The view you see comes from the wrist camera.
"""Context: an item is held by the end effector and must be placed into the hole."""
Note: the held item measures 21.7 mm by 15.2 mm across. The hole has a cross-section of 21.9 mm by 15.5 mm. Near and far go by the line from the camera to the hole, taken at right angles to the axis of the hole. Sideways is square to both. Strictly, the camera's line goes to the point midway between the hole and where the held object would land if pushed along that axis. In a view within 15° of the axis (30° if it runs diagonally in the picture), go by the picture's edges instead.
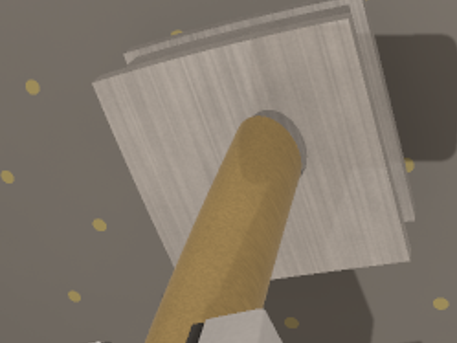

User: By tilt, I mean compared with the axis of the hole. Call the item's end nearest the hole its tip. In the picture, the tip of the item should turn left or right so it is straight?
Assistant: right
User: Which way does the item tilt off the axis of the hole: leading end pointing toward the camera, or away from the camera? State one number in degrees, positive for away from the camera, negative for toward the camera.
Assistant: -0.5
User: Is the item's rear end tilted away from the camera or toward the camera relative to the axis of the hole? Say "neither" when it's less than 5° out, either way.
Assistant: neither
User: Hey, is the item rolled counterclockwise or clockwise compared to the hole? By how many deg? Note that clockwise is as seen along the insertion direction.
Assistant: counterclockwise, 3.1°
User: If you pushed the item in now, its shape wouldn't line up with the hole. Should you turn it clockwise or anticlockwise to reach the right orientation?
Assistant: Turn it clockwise.
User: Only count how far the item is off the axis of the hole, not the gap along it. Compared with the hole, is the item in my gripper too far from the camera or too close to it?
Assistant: It's too close to the camera.
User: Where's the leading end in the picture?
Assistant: (268, 155)
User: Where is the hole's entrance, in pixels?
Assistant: (276, 147)
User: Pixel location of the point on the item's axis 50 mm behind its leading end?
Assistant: (218, 292)
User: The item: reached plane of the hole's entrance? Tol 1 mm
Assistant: no
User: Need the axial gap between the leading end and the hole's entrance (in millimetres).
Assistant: 13 mm
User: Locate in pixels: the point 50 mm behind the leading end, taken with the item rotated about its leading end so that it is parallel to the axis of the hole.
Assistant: (206, 285)
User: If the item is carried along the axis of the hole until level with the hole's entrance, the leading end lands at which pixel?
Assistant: (280, 131)
